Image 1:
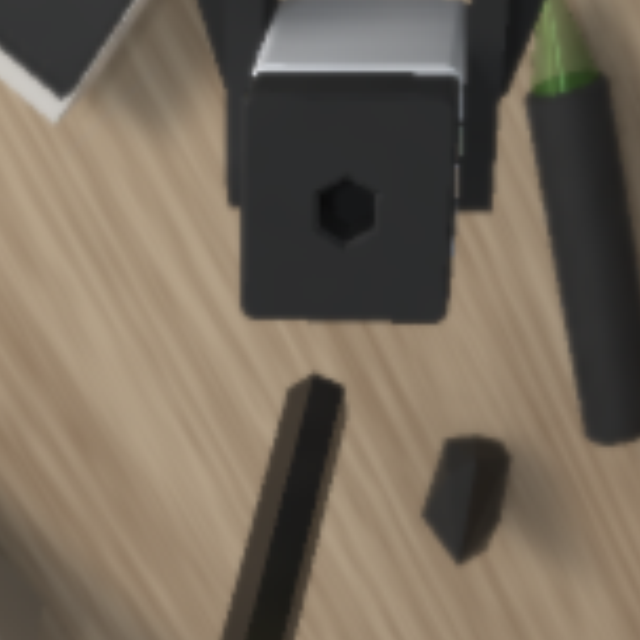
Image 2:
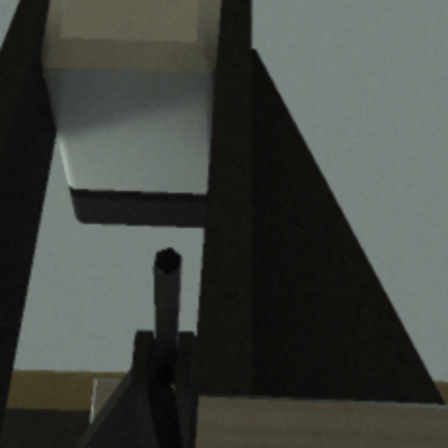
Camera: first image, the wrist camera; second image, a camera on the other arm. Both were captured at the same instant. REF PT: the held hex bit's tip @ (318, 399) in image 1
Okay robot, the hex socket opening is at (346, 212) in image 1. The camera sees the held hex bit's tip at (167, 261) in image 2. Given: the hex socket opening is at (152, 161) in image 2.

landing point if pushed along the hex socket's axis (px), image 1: (349, 248)

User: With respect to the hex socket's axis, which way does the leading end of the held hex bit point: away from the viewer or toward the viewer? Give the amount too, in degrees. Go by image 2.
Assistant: toward, 11°

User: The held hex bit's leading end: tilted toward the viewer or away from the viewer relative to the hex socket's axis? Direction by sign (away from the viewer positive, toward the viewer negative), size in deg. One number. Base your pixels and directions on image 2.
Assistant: -11

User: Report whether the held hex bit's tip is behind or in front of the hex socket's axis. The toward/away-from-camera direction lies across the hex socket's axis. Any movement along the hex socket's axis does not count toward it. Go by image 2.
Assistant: behind
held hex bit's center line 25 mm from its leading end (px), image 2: (167, 307)

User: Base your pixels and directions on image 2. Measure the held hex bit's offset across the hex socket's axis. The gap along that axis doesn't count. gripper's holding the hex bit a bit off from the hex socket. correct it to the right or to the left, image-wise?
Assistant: to the left
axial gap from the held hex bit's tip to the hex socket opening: 28.6 mm
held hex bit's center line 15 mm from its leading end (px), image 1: (282, 541)
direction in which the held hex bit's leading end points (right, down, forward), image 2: [0.02, -0.48, -0.88]

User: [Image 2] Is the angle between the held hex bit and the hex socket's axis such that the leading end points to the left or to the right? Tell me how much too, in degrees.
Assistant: right, 2°

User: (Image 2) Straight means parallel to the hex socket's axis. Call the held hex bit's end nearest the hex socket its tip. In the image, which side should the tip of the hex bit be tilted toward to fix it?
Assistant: Left
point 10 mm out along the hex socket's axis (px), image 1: (336, 259)
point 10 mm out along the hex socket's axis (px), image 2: (157, 207)
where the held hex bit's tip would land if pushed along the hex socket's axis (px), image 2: (156, 142)
